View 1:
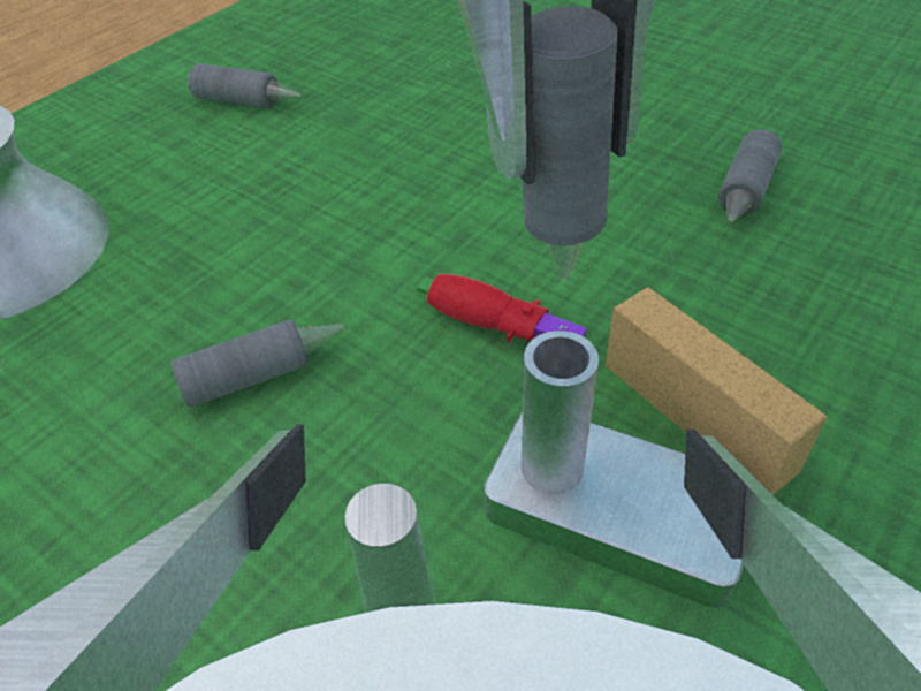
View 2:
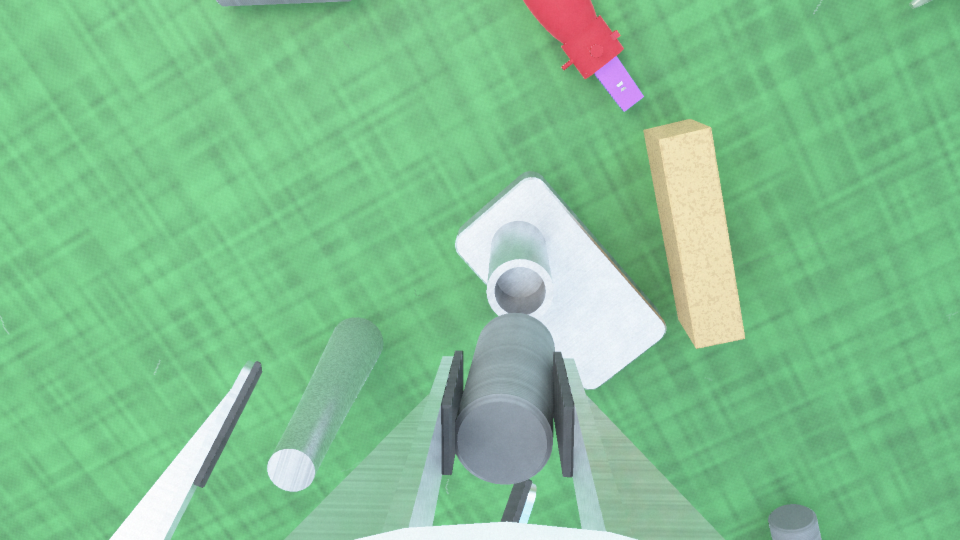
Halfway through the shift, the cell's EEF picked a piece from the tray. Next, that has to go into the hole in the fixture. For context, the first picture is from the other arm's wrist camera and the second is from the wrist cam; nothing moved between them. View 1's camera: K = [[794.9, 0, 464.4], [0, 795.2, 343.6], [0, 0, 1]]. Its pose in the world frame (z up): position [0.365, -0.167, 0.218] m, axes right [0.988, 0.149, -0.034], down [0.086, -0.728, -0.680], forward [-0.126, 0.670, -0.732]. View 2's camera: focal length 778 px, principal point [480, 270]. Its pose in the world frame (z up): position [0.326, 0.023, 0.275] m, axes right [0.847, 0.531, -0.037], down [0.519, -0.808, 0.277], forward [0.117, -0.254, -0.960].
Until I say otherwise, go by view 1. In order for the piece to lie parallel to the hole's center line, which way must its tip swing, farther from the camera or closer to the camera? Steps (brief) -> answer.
Tip at [564, 276]
50 mm back along its center line: [565, 79]
If it were straight, that would be at [580, 73]
The difference has a component of 5.1 px closer to the camera
At about 2.77 px/mm, that's 5.1 / 2.77 = 1.8 mm
Its rear end leans asin(1.8 / 50) = 2° that way, so its tip points farther from the camera
Final answer: Closer
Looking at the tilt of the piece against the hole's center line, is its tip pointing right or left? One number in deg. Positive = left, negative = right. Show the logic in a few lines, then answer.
Tip at [564, 276]
50 mm back along its center line: [565, 79]
If it were straight, that would be at [580, 73]
The difference has a component of 14.0 px left
At about 5.52 px/mm, that's 14.0 / 5.52 = 2.5 mm
Its rear end leans asin(2.5 / 50) = 3° that way, so its tip points right
Final answer: -3
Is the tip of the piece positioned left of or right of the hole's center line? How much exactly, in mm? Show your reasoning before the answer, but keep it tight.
Tip at [564, 276], hole at [561, 357]
Gap along the axis ≈ 27.1 mm
Pushed straight in, it lands at [558, 356]
Its miss has a component of 2.8 px left
Scale that way ≈ 3.97 px/mm
Offset = 2.8 / 3.97 = 0.7 mm
Final answer: Left, 0.7 mm
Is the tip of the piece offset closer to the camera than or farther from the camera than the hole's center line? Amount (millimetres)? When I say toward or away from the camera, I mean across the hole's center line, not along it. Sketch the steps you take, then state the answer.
View 1: tip at [564, 276], hole at [561, 357]
View 2: tip at [519, 322], hole at [520, 291]
Let g be the gap along the axis, d the offset away from view 1's camera, and s the offset to the right in view 1
s ≈ -0.7 mm
In view 1 it looks 18.4 mm out along the axis: 0.67 g + 0.74 d = 18.4
In view 2 it looks 7.6 mm out along the axis: 0.3 g - 0.78 d + 0.54 s = 7.6
Solving: g = 27.2 mm, d = 0.2 mm
Final answer: Farther, 0.2 mm
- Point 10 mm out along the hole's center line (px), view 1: [563, 330]
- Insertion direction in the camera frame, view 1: [0.03, 0.68, 0.73]
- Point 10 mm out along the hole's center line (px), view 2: [520, 302]
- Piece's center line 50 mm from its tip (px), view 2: [505, 416]
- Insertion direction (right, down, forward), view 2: [0.04, -0.28, 0.96]
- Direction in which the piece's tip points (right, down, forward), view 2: [0.10, -0.28, 0.95]
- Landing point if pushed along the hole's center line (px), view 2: [518, 289]
